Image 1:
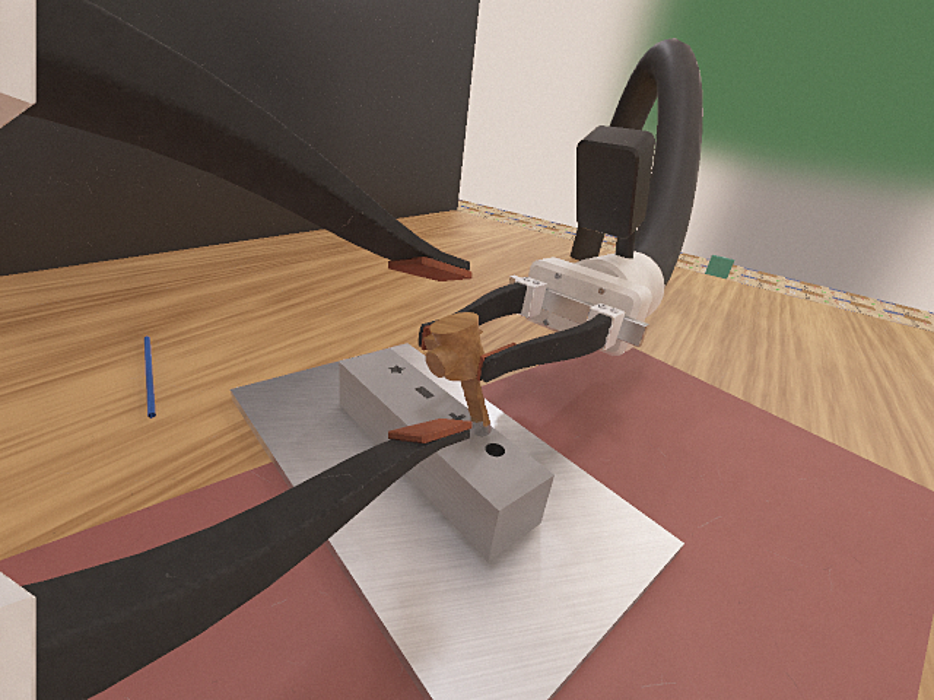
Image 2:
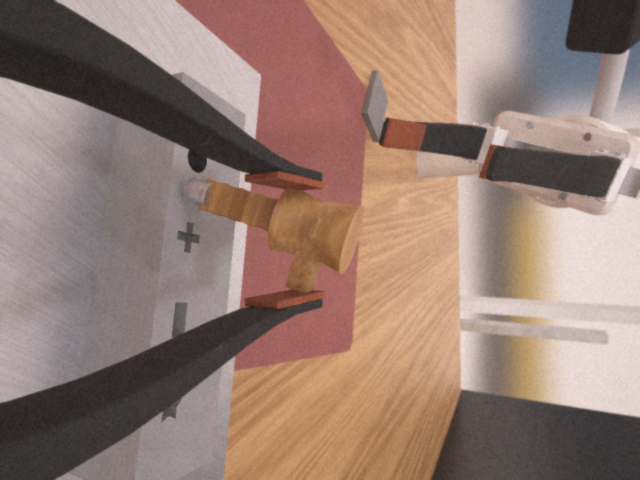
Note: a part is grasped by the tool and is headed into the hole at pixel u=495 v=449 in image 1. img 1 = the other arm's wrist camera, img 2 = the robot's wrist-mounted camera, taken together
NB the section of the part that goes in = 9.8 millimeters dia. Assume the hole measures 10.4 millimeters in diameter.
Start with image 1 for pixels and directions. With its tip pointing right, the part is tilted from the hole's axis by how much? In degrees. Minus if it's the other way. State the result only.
20

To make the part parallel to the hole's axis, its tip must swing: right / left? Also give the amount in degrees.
Left, 20 degrees

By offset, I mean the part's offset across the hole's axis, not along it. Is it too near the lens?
No

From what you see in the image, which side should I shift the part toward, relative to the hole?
The right

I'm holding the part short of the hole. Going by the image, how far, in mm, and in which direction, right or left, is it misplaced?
8 mm, left
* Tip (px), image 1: (483, 431)
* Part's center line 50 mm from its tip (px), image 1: (460, 348)
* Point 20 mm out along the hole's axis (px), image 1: (501, 418)
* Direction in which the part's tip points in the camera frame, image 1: [0.23, 0.88, 0.41]
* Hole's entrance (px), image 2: (197, 159)
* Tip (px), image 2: (190, 189)
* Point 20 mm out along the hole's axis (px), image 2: (239, 154)
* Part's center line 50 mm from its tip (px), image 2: (314, 228)
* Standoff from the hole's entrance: 2 mm
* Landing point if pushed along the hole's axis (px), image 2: (187, 189)
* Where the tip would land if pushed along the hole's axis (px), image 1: (482, 433)
